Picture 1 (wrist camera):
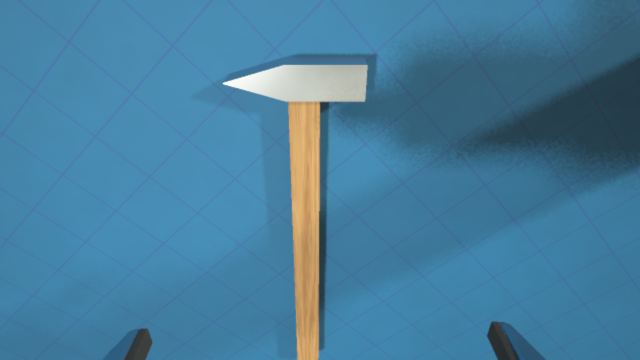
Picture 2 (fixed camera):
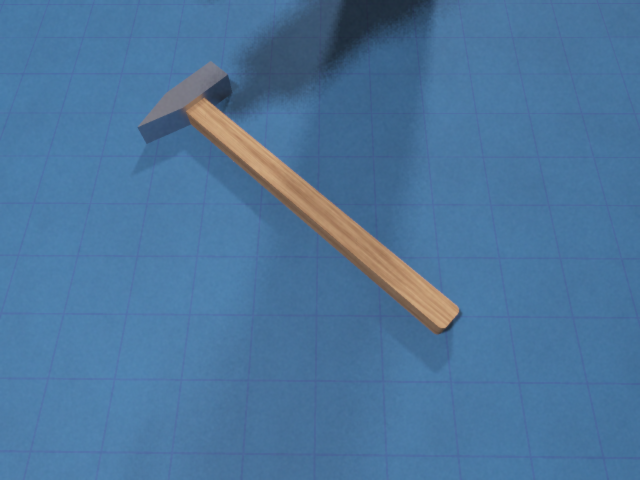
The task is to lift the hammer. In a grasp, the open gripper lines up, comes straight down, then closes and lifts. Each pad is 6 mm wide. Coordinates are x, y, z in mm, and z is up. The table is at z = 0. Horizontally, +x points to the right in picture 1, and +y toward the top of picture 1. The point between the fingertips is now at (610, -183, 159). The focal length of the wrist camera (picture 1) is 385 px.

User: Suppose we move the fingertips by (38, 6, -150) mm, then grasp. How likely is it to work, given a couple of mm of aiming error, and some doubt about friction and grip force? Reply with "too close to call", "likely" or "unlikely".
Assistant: unlikely
